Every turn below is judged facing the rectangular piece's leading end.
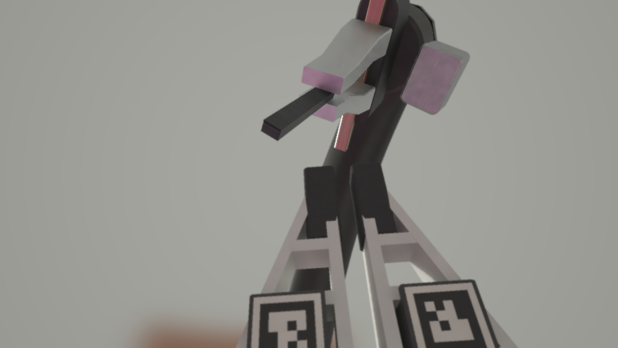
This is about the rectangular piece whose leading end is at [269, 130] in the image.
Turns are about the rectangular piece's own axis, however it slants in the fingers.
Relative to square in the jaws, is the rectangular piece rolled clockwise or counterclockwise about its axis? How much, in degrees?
Clockwise, 11°
